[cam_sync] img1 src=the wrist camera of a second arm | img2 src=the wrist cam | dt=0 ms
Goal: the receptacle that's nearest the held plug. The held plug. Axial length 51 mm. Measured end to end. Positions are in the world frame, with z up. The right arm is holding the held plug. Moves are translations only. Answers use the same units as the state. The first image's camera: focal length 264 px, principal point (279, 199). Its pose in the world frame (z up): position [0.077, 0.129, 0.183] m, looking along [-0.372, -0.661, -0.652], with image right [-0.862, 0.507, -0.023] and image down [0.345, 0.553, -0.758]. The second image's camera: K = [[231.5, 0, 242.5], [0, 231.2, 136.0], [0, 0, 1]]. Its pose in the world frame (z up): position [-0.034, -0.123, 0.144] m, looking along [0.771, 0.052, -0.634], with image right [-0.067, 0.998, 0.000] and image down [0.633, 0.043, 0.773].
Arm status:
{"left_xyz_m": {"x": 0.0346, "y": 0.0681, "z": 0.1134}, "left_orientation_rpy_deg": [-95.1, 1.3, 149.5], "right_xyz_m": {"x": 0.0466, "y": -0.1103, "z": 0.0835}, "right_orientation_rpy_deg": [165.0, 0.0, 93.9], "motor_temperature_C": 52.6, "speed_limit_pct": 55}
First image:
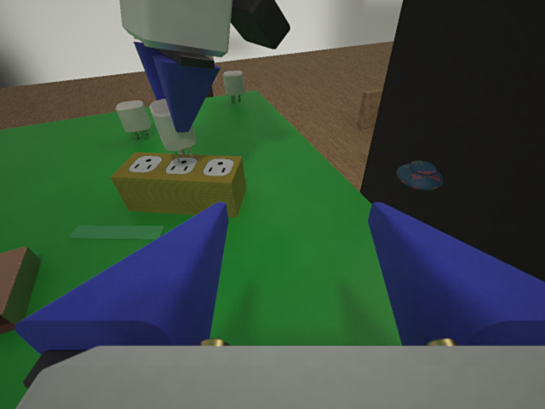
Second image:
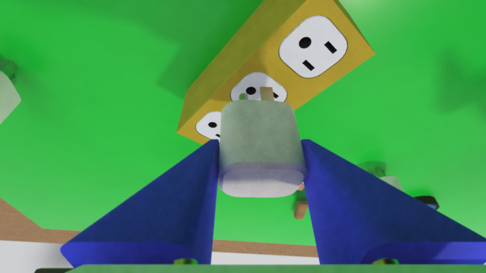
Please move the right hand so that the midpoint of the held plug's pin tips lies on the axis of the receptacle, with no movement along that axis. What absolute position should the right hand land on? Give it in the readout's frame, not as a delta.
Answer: {"x": 0.0517, "y": -0.1072, "z": 0.0835}
